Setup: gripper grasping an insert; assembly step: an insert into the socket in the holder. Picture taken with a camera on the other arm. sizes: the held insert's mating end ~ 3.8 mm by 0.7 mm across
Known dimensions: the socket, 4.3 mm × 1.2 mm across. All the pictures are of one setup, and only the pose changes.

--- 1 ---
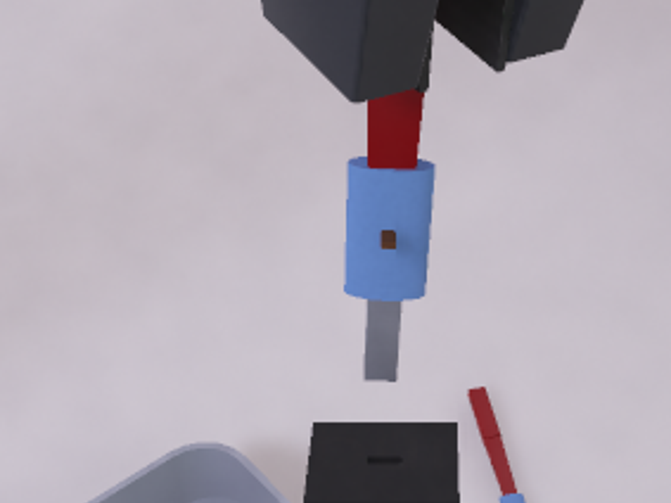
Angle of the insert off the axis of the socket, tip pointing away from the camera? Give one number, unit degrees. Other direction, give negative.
+4
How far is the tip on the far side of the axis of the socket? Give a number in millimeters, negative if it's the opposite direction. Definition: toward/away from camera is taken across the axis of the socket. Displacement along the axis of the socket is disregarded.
+1.4
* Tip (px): (380, 379)
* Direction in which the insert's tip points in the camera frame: [-0.07, 0.76, 0.64]

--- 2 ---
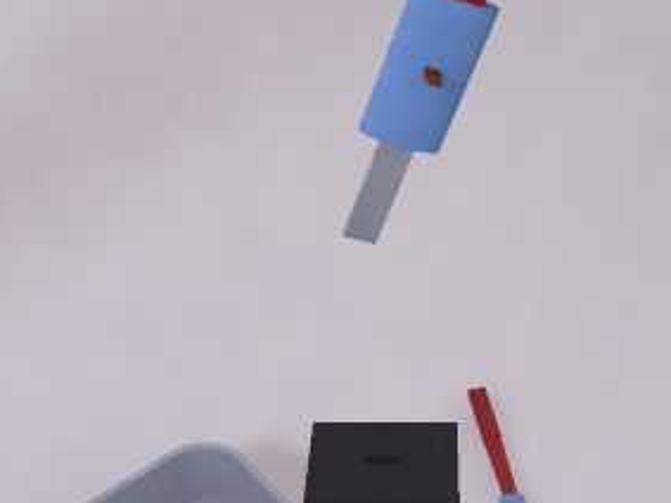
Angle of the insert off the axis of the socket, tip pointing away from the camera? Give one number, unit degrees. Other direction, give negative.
+2
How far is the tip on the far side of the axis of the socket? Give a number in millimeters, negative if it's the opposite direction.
+2.4
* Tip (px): (358, 238)
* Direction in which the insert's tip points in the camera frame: [-0.36, 0.75, 0.56]

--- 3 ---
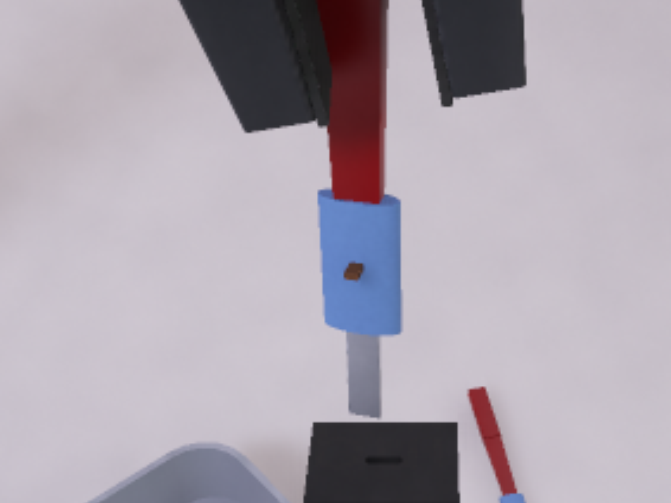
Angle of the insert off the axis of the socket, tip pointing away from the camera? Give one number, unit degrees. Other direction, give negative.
+1
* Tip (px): (365, 414)
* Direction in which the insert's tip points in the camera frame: [-0.01, 0.80, 0.60]

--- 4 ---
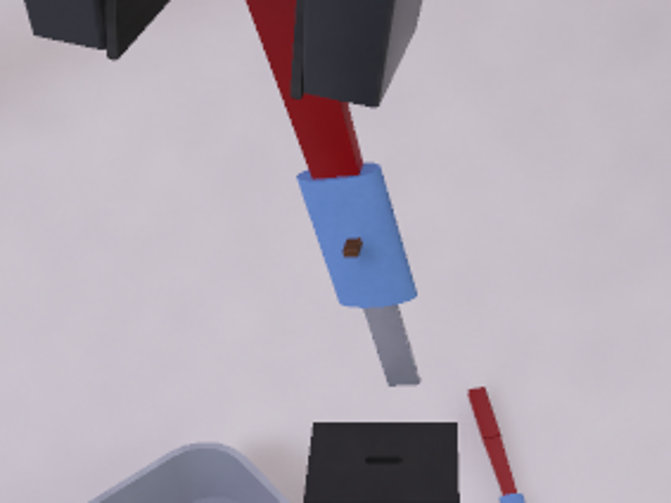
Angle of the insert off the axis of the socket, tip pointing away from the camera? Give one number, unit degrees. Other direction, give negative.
+4
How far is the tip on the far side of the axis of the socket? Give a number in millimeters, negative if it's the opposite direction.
-1.0
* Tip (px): (404, 383)
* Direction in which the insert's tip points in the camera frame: [0.22, 0.74, 0.64]

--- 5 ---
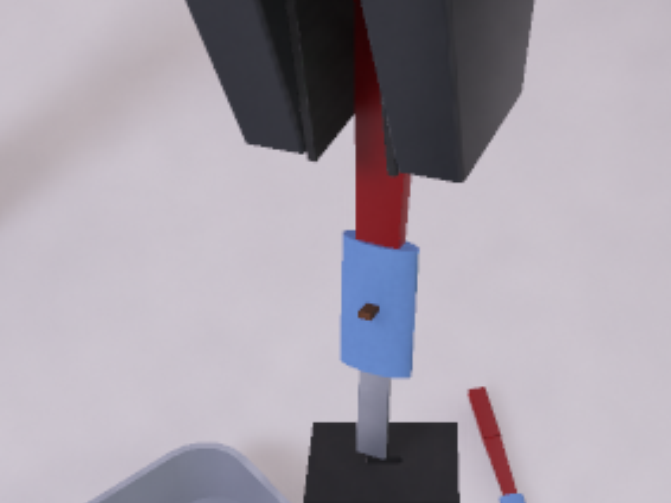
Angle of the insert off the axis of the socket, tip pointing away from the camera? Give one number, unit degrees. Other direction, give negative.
-2
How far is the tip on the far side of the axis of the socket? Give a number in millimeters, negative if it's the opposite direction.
+0.2
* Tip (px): (371, 454)
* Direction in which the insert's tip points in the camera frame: [-0.06, 0.83, 0.55]

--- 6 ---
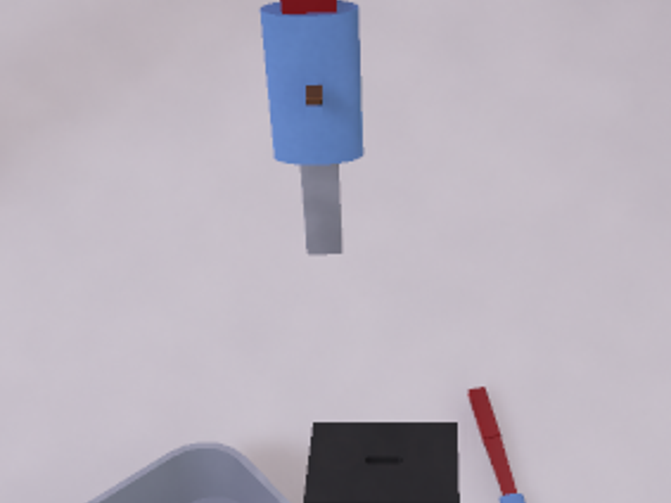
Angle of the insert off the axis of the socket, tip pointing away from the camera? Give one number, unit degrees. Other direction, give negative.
+10
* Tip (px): (325, 252)
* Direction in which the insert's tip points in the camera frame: [-0.01, 0.70, 0.71]
